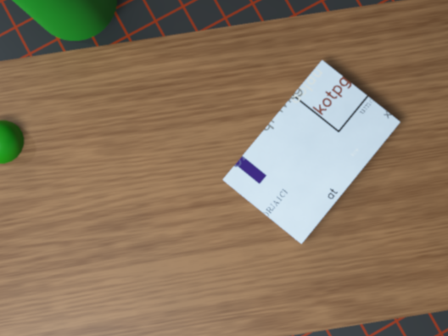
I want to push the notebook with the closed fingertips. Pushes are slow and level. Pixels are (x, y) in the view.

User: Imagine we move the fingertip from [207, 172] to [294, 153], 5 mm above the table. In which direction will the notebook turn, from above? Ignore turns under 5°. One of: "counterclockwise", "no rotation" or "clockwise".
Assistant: counterclockwise
